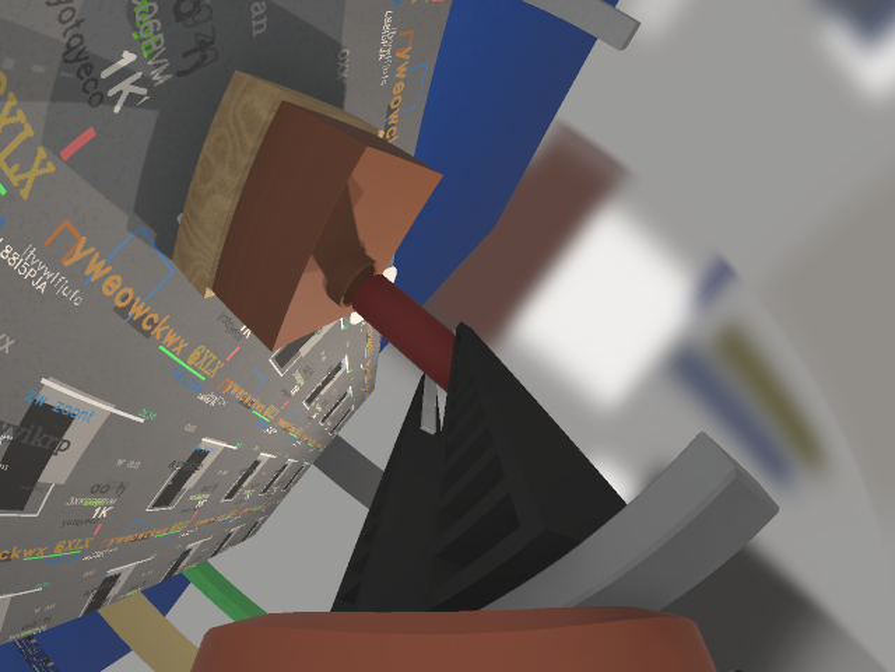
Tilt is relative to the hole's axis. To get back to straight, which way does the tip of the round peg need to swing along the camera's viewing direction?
Toward the camera
